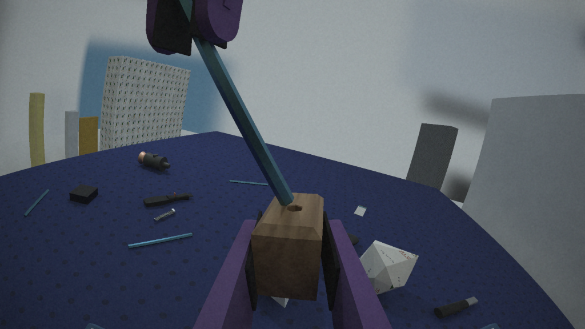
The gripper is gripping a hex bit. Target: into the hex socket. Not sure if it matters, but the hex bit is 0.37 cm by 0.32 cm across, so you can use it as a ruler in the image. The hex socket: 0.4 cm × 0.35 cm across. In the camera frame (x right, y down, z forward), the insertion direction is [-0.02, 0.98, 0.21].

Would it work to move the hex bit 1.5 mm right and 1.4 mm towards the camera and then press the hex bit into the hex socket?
No. Tilt the hex bit's back end 28° right and 3° away from the camera, pivoting on its leading end. Roll it 7° counterclockwise, as seen from its back end. Then make that move, and guide it straight in.

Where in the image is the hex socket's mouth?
(294,208)

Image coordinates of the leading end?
(288,202)

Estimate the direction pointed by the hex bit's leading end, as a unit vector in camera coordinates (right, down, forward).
[0.45, 0.86, 0.23]

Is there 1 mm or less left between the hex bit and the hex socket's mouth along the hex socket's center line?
yes

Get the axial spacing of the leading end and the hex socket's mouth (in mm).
0.9 mm

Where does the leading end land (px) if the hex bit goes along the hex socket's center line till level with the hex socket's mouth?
(288,205)
